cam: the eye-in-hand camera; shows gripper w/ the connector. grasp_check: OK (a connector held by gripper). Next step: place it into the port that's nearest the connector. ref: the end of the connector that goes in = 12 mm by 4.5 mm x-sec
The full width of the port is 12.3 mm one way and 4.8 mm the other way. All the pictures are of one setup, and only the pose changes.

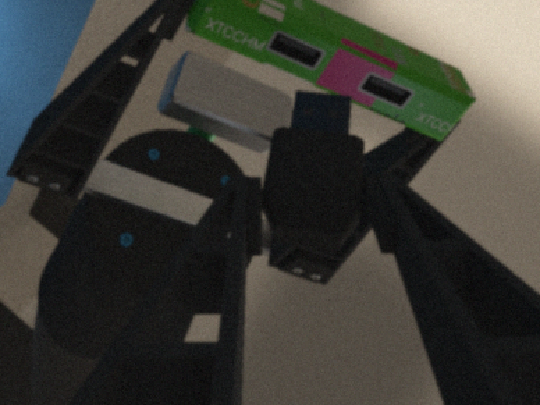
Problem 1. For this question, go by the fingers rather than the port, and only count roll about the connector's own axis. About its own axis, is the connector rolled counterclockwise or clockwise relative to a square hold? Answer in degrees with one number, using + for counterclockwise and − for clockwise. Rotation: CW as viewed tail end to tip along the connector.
1

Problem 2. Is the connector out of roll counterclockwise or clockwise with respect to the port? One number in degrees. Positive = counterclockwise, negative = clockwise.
28
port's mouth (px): (295, 50)
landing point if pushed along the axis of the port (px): (316, 60)

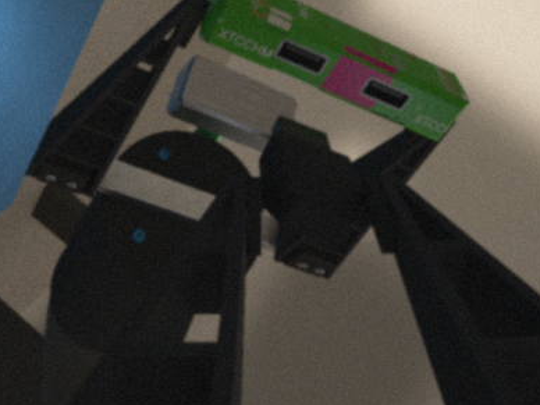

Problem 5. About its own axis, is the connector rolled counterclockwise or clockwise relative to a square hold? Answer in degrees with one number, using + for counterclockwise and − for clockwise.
-25

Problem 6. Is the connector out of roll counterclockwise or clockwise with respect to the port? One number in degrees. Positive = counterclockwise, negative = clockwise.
2
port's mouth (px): (301, 57)
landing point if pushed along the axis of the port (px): (293, 73)

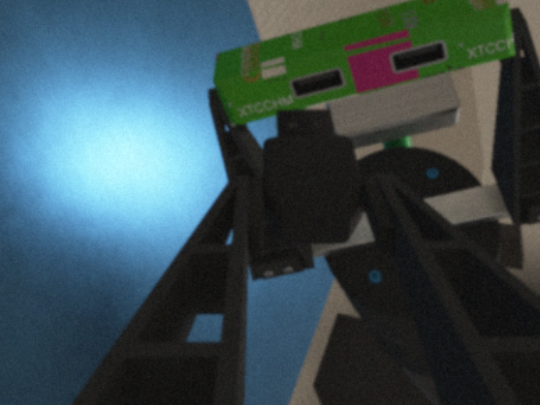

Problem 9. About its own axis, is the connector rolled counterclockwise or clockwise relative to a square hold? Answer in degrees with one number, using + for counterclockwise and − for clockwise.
0

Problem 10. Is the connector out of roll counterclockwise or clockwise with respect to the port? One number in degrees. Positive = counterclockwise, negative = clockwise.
-17
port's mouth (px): (317, 83)
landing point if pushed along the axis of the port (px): (299, 72)

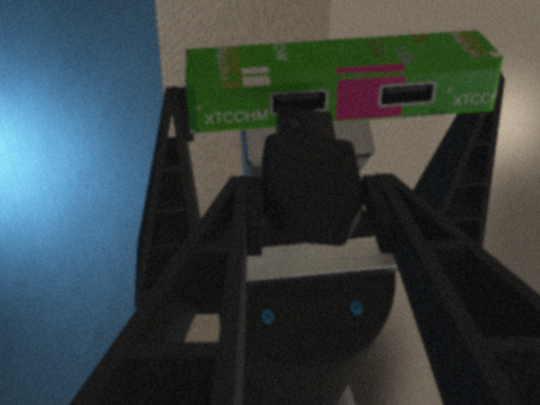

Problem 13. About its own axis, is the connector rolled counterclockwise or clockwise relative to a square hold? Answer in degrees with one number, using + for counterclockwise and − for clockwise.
-9

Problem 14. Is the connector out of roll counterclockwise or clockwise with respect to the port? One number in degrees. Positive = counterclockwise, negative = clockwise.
-9
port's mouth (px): (299, 102)
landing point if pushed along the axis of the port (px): (298, 102)

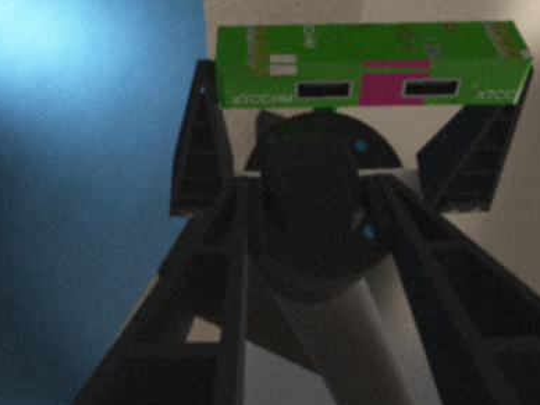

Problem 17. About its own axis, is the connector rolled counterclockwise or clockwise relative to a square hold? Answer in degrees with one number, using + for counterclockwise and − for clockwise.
1

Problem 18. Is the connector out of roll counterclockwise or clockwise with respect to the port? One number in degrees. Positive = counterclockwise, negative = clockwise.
0
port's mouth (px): (323, 89)
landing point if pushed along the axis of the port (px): (293, 93)

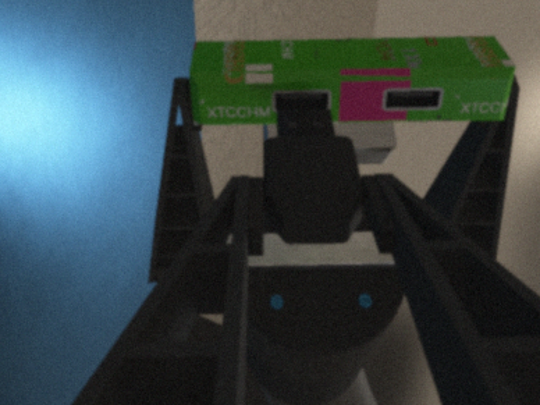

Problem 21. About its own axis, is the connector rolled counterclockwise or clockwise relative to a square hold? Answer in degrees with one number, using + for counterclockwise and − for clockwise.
0

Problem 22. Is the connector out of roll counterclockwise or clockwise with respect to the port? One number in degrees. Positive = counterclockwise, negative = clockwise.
0
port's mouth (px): (301, 101)
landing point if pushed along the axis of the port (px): (301, 101)
